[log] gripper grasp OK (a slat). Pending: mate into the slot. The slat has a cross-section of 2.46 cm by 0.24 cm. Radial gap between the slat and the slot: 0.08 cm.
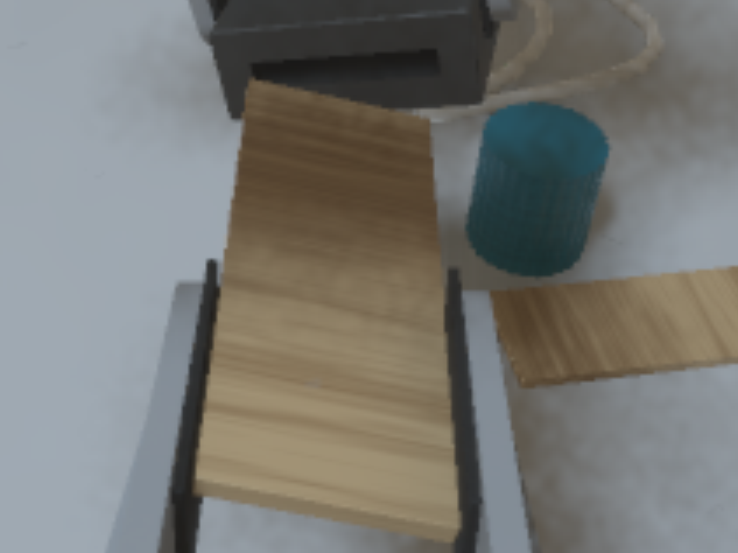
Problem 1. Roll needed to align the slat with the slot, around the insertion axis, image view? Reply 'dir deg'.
ccw 25
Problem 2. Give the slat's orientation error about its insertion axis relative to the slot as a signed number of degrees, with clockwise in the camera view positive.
25°
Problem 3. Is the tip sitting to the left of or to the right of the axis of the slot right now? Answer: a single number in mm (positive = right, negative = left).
+1.1
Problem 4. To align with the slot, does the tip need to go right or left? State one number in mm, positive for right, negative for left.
-1.1
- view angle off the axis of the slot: 31°
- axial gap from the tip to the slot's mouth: 5.9 mm
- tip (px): [338, 105]
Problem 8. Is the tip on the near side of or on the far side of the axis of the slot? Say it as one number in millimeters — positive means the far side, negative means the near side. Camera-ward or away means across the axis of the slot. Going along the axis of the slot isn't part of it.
+2.0
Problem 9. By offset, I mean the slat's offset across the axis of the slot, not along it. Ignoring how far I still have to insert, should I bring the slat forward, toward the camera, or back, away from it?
I should bring it forward.
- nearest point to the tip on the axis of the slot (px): [335, 90]
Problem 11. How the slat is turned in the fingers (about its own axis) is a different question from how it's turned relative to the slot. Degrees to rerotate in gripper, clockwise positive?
-13°
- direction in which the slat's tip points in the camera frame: [0.04, -0.58, 0.82]
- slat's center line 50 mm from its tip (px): [331, 355]
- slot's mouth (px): [344, 69]
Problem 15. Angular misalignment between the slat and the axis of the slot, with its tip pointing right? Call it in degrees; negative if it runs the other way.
-10
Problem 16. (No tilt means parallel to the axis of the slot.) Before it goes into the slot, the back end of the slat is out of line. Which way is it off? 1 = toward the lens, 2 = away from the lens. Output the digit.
1
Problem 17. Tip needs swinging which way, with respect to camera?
Toward the camera.
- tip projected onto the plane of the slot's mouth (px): [346, 83]
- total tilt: 10°
